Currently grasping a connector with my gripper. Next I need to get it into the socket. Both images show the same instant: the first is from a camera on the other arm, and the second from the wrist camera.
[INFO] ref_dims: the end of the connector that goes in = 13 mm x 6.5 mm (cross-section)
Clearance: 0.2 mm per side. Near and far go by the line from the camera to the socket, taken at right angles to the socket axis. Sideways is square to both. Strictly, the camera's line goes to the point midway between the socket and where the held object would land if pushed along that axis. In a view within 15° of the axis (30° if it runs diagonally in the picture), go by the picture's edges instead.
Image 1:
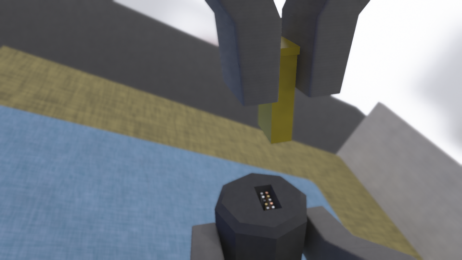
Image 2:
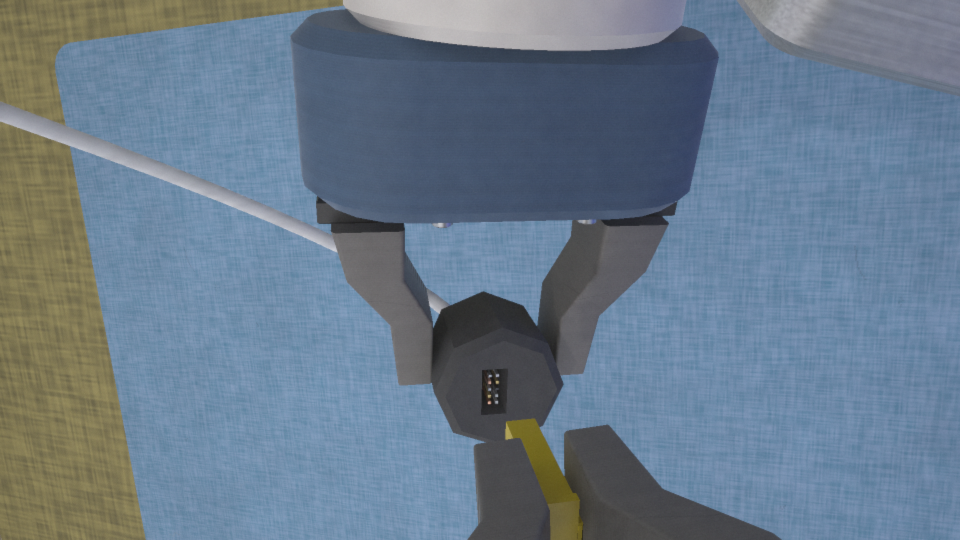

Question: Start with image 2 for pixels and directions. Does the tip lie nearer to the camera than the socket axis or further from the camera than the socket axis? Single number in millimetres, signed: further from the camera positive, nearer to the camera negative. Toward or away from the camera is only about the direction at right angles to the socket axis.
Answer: -2.6
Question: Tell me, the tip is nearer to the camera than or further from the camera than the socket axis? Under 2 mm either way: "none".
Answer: Nearer
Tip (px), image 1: [273, 133]
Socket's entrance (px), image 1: [267, 196]
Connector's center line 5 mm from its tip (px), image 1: [274, 118]
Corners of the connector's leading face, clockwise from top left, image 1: [258, 125], [276, 122], [291, 141], [270, 144]
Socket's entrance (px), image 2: [494, 392]
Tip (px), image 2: [519, 444]
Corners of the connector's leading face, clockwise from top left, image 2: [505, 420], [534, 417], [532, 467], [504, 471]
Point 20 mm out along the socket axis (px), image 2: [511, 433]
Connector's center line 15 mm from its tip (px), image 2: [538, 487]
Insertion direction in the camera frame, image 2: [-0.17, -0.31, 0.93]
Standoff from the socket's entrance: 28.6 mm
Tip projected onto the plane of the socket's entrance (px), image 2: [493, 382]
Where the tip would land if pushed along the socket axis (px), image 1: [270, 201]
